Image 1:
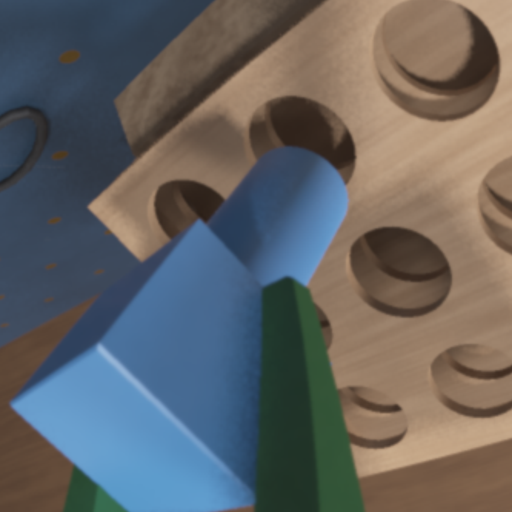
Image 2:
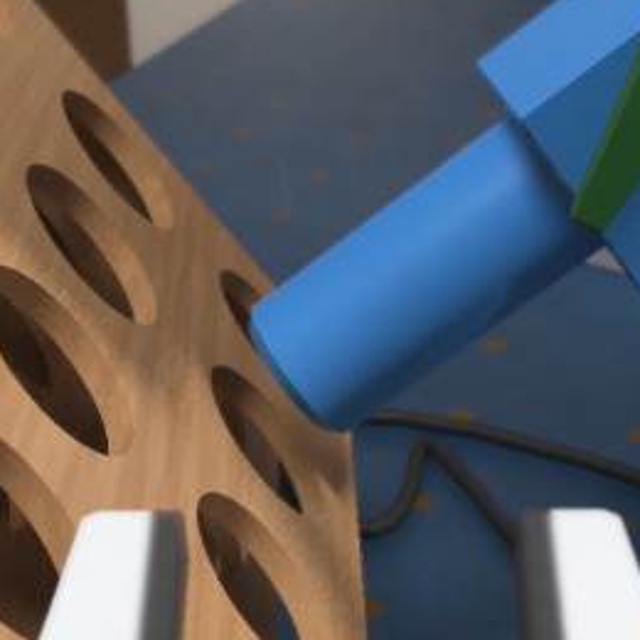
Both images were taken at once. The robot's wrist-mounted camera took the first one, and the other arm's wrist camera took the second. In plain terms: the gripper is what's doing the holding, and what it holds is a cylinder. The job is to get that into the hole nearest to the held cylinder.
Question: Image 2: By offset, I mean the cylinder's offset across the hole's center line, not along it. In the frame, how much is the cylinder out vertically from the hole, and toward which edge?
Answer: 5.8 mm, toward the top edge
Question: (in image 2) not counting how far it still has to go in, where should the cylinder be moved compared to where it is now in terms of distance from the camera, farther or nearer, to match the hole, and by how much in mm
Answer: farther, 1.0 mm
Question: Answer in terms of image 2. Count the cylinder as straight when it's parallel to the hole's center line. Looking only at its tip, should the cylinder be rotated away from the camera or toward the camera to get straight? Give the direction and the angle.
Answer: Away from the camera, 4°
